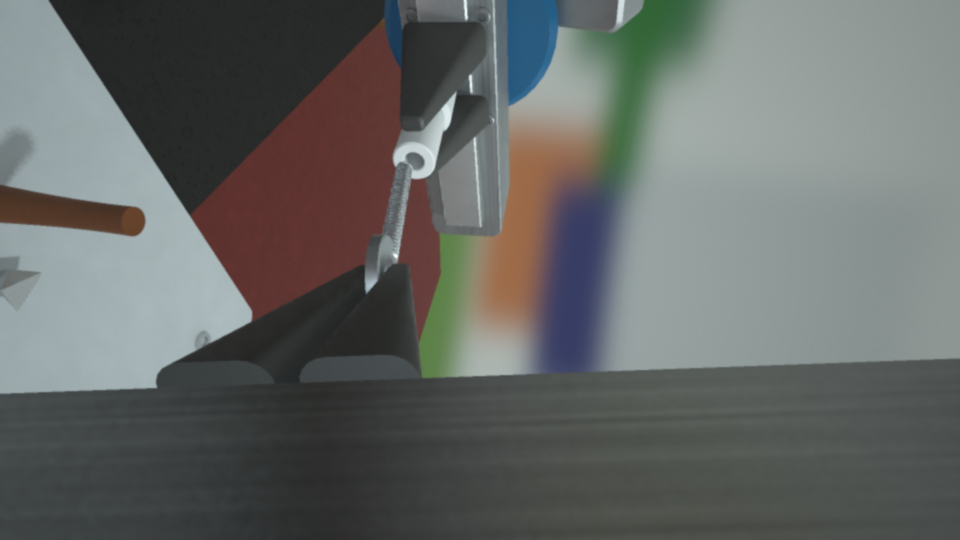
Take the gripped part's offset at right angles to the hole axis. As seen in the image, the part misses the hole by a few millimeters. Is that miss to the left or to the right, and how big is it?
To the left, 2 mm

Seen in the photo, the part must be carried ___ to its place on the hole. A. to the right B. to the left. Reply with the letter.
A

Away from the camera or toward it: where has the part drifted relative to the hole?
Toward it

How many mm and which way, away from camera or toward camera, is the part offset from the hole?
2 mm toward the camera.

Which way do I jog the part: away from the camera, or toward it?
away

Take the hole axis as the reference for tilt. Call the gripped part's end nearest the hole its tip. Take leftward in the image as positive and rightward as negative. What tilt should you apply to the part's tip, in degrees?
-4°

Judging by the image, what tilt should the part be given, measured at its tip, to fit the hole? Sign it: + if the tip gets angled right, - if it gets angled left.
4°

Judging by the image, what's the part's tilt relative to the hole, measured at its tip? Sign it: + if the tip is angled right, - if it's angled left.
-4°
